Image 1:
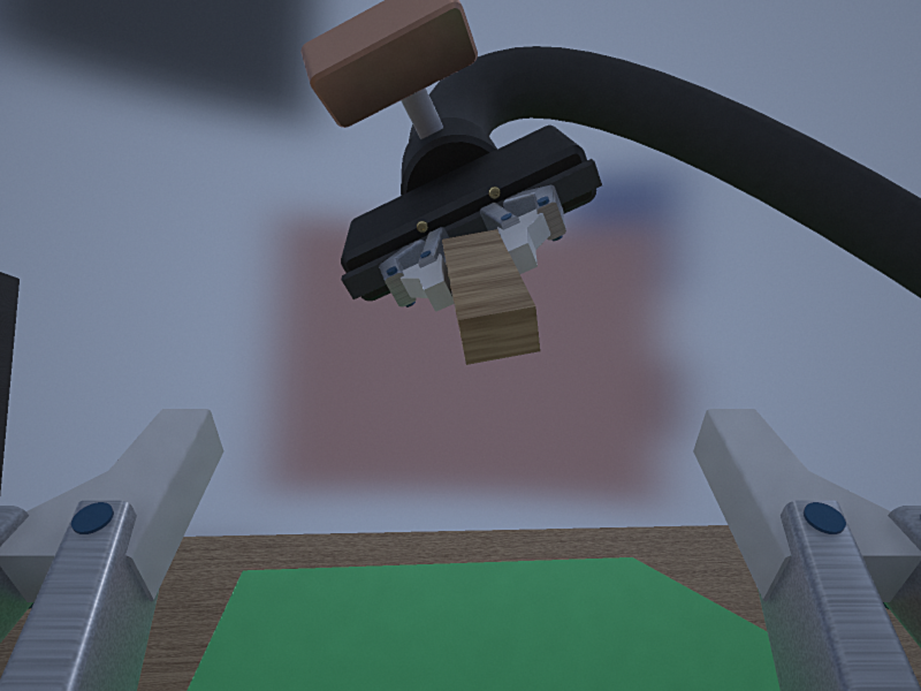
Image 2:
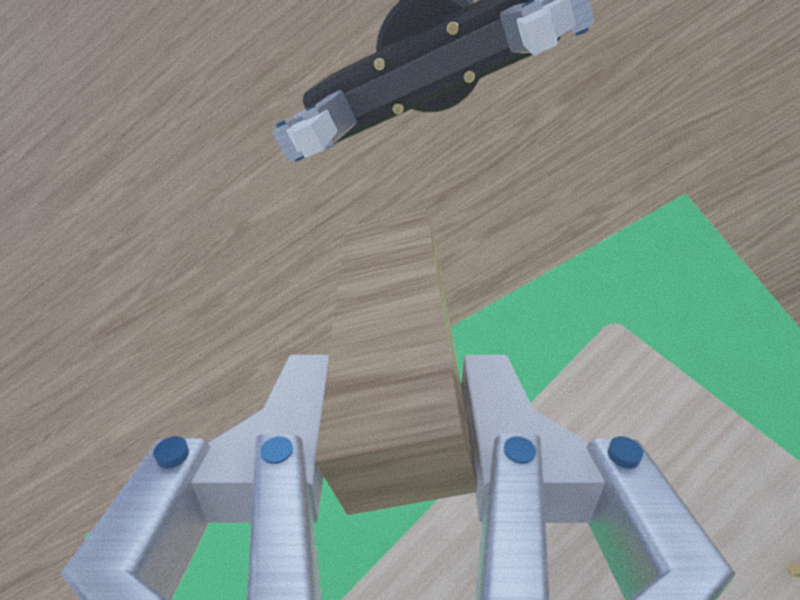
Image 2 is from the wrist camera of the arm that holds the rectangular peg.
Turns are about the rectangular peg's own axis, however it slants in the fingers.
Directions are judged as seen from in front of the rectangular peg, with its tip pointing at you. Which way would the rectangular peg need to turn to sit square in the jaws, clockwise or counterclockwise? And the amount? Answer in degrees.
Counterclockwise, 15 deg
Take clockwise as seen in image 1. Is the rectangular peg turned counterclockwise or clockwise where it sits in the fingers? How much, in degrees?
Clockwise, 15 deg
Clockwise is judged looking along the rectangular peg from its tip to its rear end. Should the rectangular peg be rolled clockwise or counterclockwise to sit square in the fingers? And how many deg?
Counterclockwise, 15 deg
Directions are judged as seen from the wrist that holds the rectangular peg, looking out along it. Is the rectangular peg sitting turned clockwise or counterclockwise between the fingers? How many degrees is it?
Counterclockwise, 15 deg
